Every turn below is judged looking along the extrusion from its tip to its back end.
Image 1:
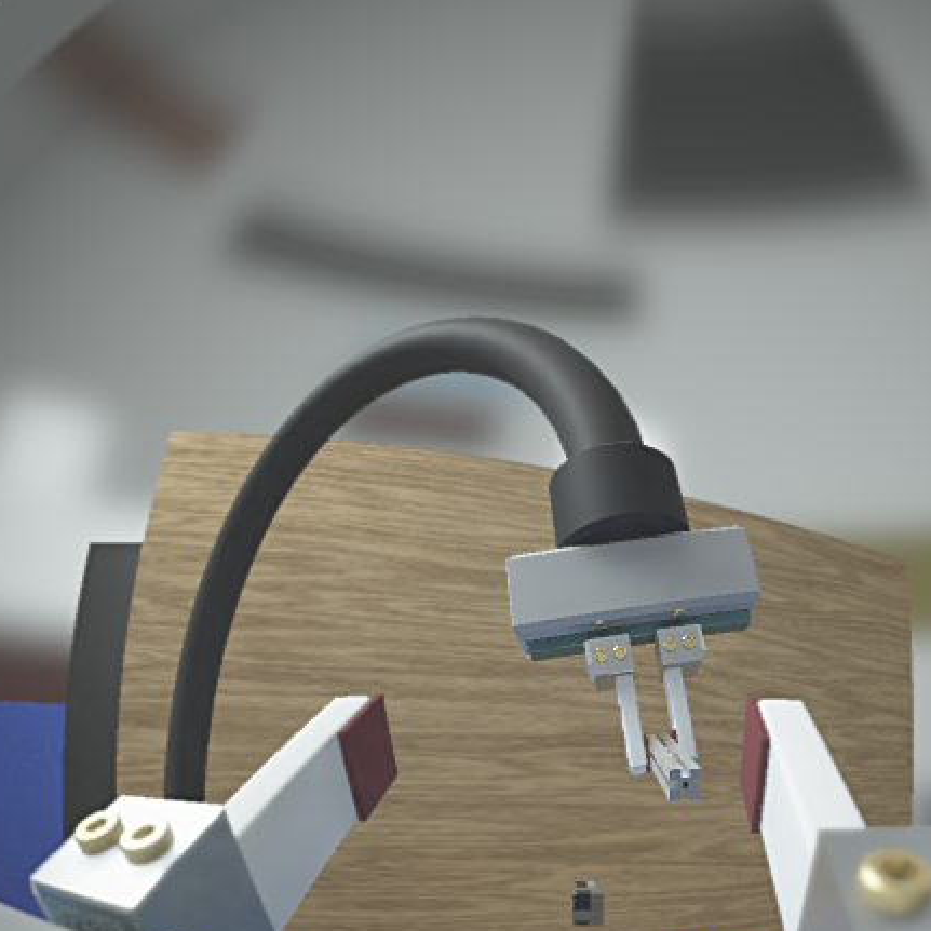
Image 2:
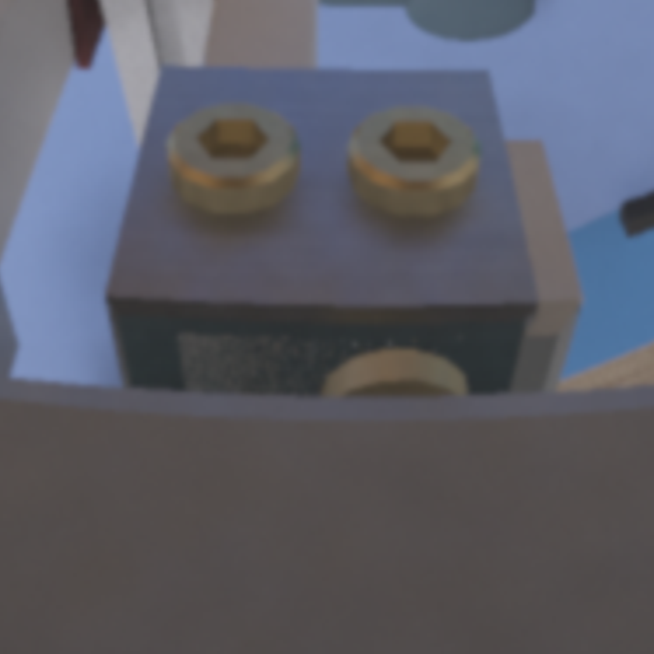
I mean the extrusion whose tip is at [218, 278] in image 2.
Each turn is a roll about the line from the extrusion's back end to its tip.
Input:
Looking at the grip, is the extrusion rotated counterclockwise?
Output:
no
